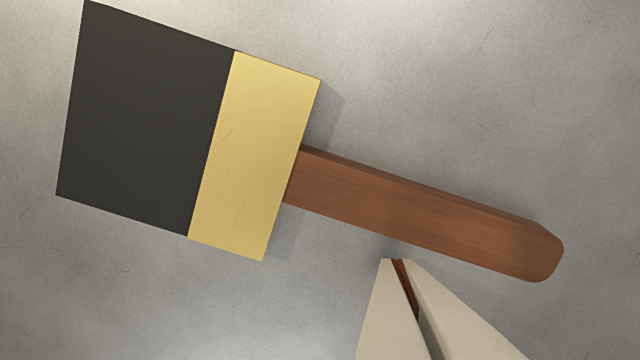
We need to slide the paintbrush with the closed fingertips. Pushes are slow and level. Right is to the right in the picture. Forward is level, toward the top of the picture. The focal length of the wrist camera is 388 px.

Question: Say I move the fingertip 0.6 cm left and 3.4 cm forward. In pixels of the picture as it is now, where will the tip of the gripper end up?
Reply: (380, 184)

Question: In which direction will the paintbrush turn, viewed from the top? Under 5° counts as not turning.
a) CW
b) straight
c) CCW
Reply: c

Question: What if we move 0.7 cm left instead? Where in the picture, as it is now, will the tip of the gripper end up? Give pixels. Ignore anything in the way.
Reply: (373, 279)

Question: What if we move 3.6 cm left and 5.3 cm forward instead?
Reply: (289, 127)

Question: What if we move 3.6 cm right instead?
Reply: (499, 281)
